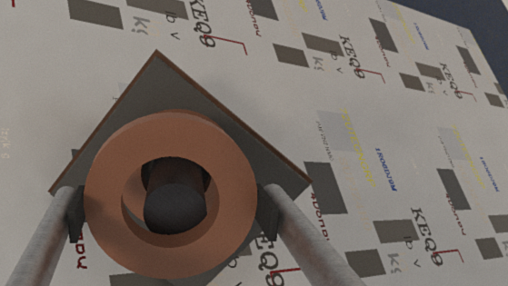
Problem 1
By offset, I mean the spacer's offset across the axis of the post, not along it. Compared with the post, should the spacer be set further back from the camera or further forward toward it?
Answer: Further back
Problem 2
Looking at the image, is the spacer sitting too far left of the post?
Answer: Yes
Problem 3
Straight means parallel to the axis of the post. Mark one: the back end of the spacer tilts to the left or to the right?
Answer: right
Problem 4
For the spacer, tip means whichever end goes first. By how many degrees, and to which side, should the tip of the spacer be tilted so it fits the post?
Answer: 4.3° to the right
